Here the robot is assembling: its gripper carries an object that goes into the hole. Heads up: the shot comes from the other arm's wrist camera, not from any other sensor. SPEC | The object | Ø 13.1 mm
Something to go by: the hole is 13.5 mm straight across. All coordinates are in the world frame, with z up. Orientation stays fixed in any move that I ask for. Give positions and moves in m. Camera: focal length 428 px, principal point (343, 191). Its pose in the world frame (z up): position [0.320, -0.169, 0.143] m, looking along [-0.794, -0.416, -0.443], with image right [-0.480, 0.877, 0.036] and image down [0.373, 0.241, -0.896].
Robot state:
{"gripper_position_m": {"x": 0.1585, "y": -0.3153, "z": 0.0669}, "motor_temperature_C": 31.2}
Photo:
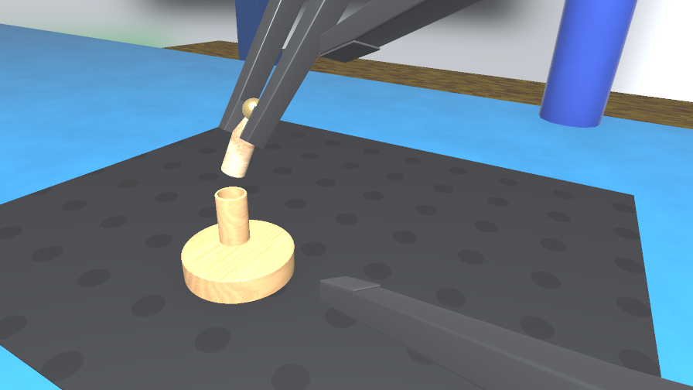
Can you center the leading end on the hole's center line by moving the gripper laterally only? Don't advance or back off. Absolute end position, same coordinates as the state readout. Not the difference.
{"x": 0.1710, "y": -0.3060, "z": 0.0669}
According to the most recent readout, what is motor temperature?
31.2 C
